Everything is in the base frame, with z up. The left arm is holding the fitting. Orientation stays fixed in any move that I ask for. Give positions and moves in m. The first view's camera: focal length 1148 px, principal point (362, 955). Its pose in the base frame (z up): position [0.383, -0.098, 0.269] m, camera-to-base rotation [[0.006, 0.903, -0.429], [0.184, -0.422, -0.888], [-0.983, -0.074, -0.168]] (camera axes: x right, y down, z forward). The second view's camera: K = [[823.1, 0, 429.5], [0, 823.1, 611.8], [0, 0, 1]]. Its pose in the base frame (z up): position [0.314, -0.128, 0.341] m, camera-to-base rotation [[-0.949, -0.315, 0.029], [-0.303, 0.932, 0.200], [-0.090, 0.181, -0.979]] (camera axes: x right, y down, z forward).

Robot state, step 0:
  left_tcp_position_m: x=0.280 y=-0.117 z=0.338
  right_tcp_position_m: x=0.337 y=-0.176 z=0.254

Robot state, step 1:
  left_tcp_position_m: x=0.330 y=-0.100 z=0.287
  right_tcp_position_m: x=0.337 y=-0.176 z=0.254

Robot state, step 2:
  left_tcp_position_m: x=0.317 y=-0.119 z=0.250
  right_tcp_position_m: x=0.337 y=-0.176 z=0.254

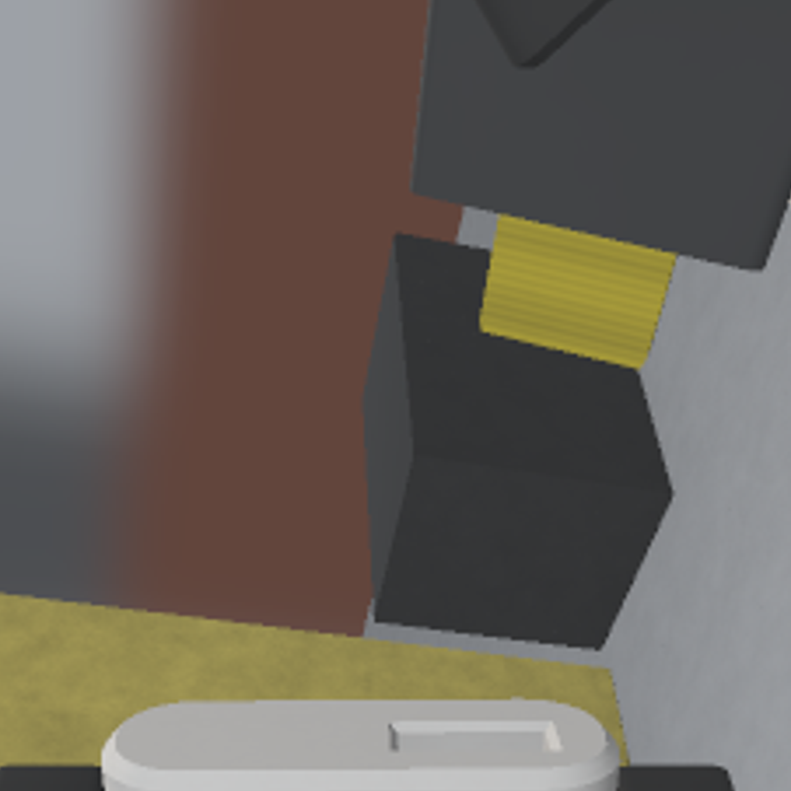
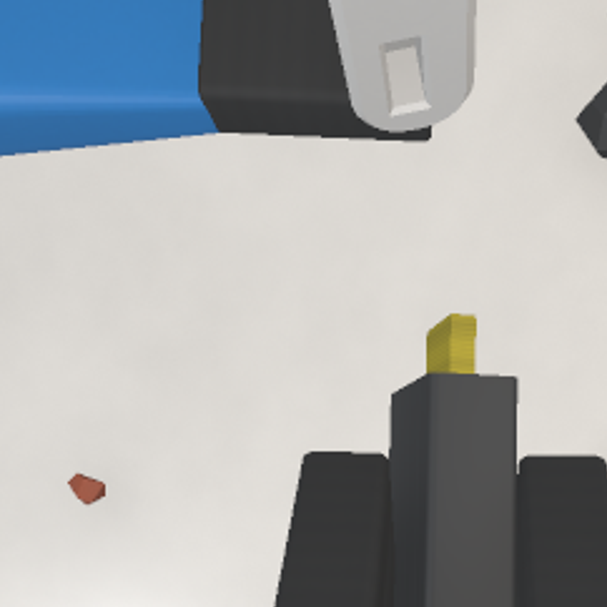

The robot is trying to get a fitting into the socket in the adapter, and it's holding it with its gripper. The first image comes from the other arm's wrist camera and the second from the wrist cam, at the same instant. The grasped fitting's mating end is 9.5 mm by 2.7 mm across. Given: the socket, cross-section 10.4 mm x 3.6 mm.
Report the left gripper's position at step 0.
x=0.280 y=-0.117 z=0.338

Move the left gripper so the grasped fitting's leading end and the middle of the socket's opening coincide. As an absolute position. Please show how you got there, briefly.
Now at x=0.317 y=-0.119 z=0.250
Move by x=0.012 y=-0.021 z=0.000
x: 0.317 + 0.012 = 0.329
y: -0.119 - 0.021 = -0.140
z: 0.250 + 0.000 = 0.250
Answer: x=0.329 y=-0.140 z=0.250
